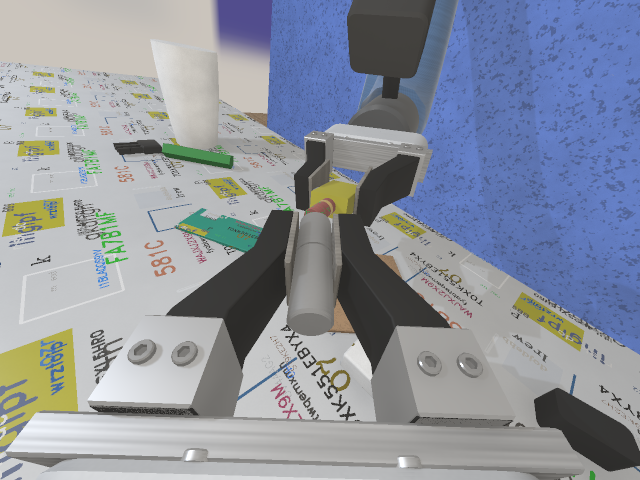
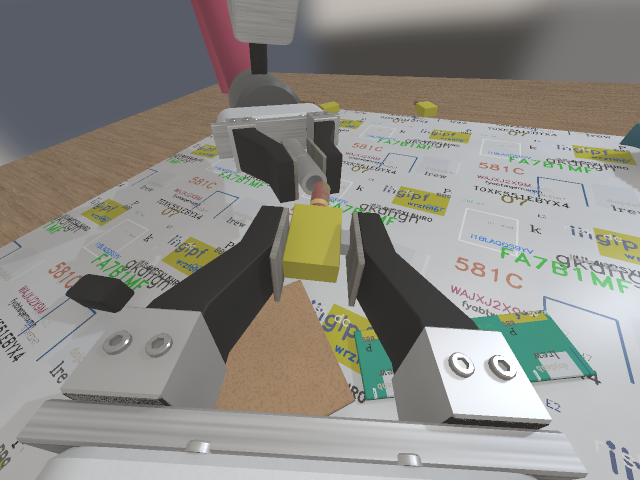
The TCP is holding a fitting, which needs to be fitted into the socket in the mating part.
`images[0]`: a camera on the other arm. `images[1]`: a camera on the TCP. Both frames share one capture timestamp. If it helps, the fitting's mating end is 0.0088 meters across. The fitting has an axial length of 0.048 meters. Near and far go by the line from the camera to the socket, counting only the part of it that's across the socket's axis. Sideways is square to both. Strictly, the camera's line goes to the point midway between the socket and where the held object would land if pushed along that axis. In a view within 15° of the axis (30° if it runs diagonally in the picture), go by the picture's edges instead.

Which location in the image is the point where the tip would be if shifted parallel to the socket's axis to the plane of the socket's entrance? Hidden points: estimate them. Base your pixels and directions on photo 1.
(311, 224)
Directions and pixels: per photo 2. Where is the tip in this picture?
(321, 188)
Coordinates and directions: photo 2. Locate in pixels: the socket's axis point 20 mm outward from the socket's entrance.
(328, 204)
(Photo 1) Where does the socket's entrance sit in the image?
(315, 225)
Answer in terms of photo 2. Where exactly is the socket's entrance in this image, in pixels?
(314, 183)
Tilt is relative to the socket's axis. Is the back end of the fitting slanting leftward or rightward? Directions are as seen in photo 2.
It slants leftward.
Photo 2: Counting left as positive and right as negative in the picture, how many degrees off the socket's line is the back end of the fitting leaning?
27°
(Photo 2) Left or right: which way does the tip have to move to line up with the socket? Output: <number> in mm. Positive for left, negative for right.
+1.6
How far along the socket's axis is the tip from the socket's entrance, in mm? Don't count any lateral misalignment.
5.5 mm
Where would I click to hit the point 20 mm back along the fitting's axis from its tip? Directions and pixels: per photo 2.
(317, 217)
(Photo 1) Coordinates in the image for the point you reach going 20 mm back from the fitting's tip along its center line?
(328, 205)
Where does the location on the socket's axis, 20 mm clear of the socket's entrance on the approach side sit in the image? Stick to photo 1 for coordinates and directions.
(316, 202)
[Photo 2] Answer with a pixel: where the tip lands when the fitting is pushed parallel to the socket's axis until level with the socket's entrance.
(317, 182)
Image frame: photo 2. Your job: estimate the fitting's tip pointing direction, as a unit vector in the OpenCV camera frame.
[0.09, -0.79, 0.61]
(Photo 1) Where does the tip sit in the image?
(311, 217)
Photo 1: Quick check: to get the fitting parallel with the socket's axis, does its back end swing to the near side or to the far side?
near side
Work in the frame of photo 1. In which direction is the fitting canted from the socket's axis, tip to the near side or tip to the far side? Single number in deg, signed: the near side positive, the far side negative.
+11
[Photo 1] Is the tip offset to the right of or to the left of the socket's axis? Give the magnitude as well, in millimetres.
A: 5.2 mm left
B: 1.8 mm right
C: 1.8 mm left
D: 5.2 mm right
C
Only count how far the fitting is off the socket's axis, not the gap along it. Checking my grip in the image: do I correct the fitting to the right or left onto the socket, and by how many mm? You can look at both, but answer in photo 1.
Right, 1.8 mm
